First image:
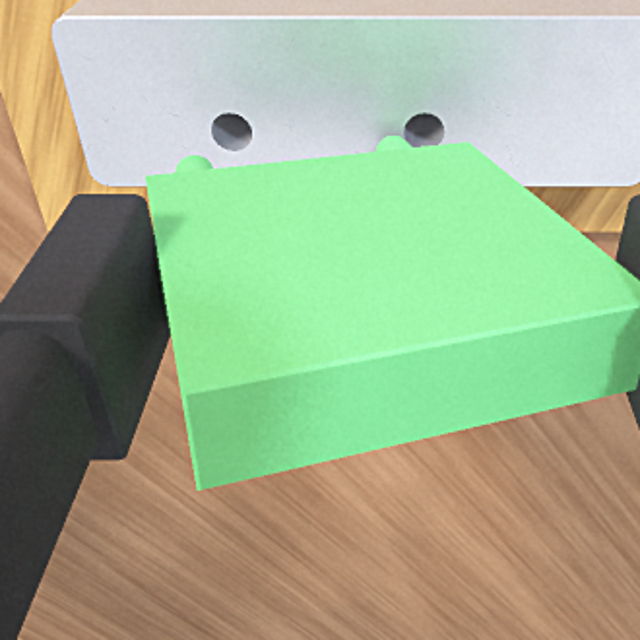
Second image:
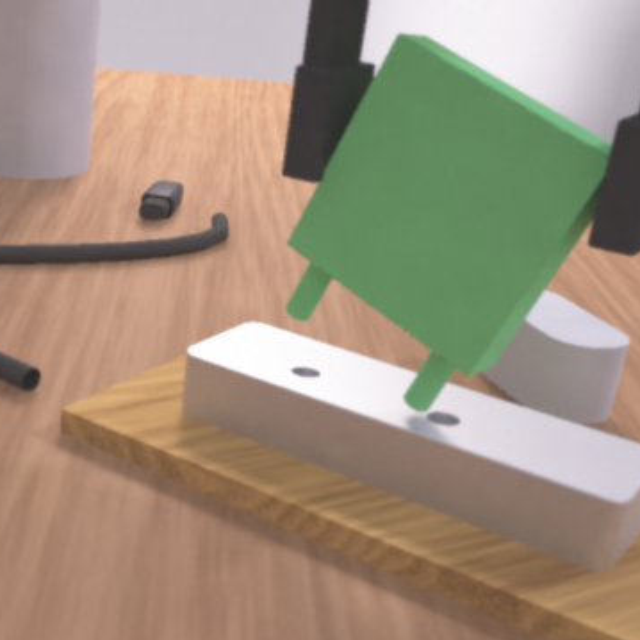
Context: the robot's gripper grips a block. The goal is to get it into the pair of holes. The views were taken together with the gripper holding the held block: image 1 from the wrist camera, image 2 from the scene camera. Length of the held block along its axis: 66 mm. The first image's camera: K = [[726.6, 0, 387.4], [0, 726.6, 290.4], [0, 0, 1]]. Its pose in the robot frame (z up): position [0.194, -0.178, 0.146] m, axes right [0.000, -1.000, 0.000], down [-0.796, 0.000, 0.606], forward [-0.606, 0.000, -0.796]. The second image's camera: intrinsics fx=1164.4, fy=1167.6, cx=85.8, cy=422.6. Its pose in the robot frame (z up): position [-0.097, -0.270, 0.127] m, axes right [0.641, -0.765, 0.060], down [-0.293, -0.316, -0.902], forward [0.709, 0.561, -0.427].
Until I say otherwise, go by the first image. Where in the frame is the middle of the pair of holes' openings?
(327, 132)

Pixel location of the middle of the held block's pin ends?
(296, 160)

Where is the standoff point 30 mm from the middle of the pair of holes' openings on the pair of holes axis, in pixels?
(314, 218)

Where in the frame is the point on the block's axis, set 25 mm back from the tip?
(335, 221)

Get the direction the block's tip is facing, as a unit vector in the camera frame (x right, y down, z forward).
[-0.33, -0.50, 0.80]

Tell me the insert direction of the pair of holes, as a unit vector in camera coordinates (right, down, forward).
[0.00, -0.61, 0.80]

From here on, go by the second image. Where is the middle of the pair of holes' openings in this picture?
(371, 394)

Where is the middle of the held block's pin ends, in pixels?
(353, 358)

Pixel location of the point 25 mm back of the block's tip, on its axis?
(409, 266)

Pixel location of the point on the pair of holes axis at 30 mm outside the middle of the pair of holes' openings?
(394, 269)

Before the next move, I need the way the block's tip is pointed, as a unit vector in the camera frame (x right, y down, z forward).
[-0.36, 0.77, 0.53]

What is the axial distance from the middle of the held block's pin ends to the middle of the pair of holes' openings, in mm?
7.8

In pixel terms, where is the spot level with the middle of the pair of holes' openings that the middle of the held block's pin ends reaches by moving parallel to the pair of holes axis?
(348, 390)

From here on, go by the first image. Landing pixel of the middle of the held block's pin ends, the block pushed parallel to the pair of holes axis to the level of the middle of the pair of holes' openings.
(300, 141)

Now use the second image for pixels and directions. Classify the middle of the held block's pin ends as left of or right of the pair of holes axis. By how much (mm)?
5.4 mm left

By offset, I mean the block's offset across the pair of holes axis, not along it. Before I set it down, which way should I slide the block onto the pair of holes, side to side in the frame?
Right

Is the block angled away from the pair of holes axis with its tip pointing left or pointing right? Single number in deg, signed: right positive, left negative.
-20

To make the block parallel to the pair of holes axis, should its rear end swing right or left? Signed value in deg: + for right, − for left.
-20

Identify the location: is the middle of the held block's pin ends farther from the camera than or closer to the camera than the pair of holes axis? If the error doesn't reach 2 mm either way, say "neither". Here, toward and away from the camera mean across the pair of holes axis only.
neither

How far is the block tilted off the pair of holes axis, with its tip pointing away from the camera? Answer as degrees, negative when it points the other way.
+4

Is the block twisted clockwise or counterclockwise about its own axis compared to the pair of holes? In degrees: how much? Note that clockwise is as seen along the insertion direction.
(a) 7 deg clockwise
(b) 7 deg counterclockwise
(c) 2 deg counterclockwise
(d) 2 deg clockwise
d

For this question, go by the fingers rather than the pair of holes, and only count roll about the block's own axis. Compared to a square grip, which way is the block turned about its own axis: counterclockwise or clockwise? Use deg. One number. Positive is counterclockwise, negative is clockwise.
-1
